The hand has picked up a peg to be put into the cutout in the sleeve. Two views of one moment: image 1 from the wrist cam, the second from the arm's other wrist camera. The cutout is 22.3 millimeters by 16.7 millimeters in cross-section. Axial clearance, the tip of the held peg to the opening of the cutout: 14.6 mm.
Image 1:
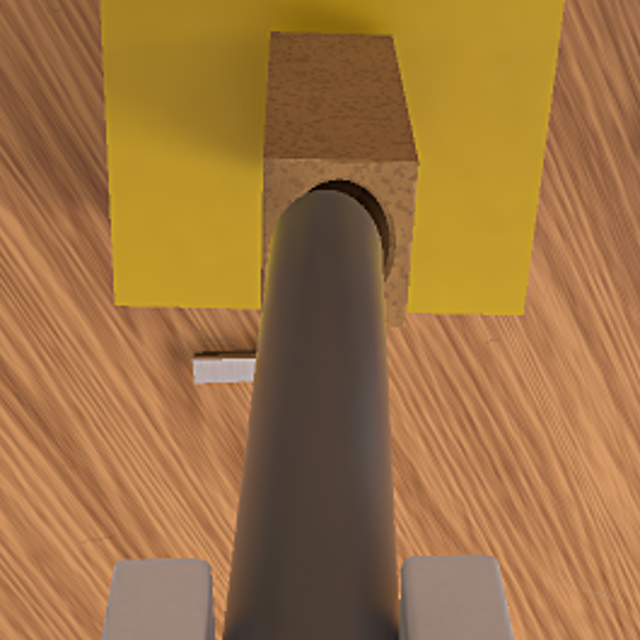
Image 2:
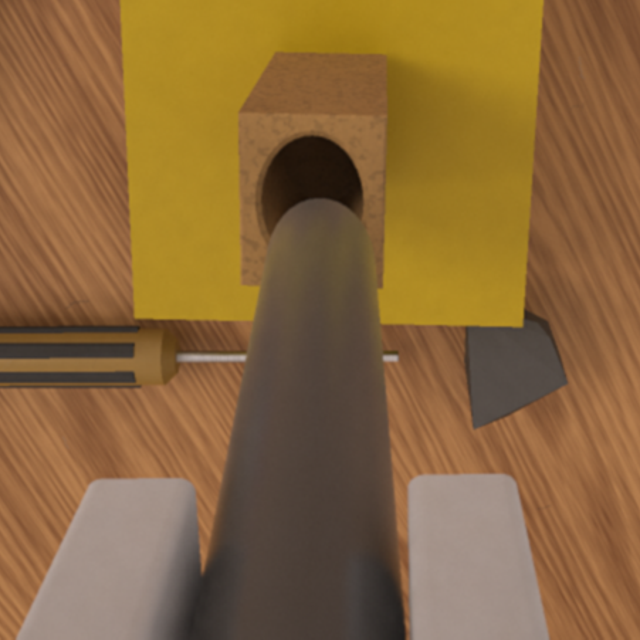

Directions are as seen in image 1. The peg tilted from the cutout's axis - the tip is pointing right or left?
Right
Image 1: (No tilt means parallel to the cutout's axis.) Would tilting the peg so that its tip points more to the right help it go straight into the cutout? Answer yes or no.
no
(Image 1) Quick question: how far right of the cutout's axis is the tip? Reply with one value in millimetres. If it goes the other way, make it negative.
-2
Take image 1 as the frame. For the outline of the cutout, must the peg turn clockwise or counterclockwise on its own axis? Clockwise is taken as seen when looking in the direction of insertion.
Clockwise
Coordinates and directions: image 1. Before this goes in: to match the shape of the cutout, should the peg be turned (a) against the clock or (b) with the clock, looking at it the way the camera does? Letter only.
b
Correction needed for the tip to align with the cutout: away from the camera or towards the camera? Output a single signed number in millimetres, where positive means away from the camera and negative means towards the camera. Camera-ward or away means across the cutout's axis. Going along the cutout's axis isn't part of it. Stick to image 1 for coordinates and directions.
6
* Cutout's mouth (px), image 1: [337, 246]
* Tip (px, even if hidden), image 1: [325, 256]
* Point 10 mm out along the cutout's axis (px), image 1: [338, 276]
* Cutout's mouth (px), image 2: [312, 203]
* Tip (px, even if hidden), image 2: [321, 266]
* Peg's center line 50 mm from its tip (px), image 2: [312, 423]
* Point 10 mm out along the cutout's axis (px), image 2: [308, 221]
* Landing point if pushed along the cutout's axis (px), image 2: [325, 236]
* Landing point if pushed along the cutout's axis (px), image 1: [323, 214]
